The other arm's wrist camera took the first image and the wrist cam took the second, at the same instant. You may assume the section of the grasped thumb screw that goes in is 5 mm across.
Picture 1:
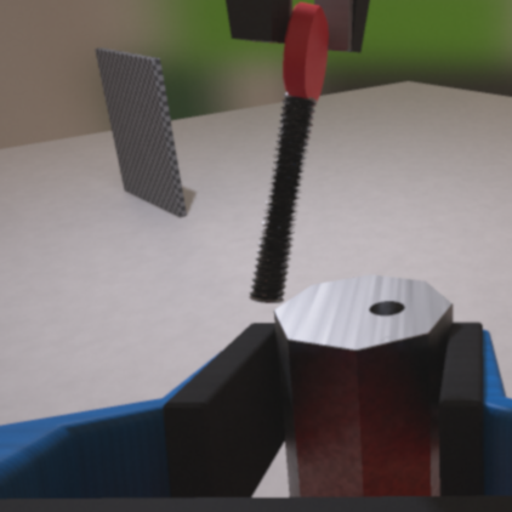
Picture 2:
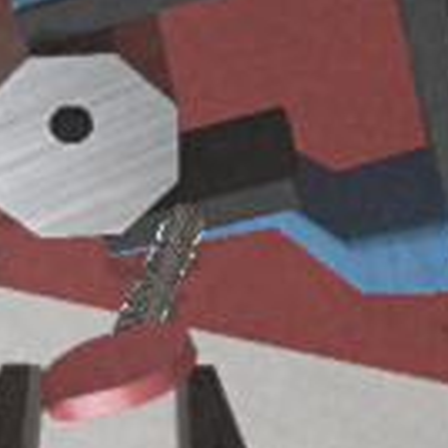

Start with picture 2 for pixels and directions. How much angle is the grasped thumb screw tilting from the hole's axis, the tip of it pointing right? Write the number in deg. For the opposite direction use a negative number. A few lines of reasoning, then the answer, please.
Tip at (186,220)
30 mm back along its center line: (130,340)
If it were straight, that would be at (213,356)
The difference has a component of 80.0 px left
At about 8.79 px/mm, that's 80.0 / 8.79 = 9.1 mm
Its tail end leans asin(9.1 / 30) = 18° that way, so its tip points right
Final answer: +18

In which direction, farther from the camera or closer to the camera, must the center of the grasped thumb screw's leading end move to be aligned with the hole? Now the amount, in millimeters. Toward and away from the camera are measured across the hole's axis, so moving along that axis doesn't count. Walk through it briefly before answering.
Picture 2: tip at (186,220), hole at (71,124)
Picture 1: tip at (266,300), hole at (387,308)
Let g be the gap along the axis, d the offset away from picture 2's camera, and s the offset to the right in picture 2
s ≈ 13.4 mm
In picture 2 it looks 13.6 mm out along the axis: 0.45 g + 0.89 d - 0.08 s = 13.6
In picture 1 it looks 2.2 mm out along the axis: 0.91 g + 0.15 d - 0.39 s = 2.2
Solving: g = 5.9 mm, d = 13.5 mm
Final answer: 13.5 mm closer

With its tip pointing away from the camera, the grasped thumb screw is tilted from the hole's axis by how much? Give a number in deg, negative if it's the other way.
+5

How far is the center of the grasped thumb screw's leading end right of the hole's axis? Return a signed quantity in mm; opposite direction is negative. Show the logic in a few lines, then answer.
Tip at (186,220), hole at (71,124)
Gap along the axis ≈ 6.0 mm
Pushed straight in, it lands at (181,198)
Its miss has a component of 99.8 px right
Scale that way ≈ 7.46 px/mm
Offset = 99.8 / 7.46 = 13.4 mm
Final answer: +13.4

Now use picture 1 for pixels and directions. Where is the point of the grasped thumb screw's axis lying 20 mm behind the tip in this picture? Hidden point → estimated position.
(289,164)

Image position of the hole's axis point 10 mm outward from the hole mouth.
(385,250)

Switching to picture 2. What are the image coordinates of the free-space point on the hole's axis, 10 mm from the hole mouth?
(73,161)

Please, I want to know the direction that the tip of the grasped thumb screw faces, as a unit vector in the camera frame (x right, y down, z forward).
[0.24, -0.48, 0.85]

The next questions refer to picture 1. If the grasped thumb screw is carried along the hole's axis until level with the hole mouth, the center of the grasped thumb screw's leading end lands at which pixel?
(269,337)

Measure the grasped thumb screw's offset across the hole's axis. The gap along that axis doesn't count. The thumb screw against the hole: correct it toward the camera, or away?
away
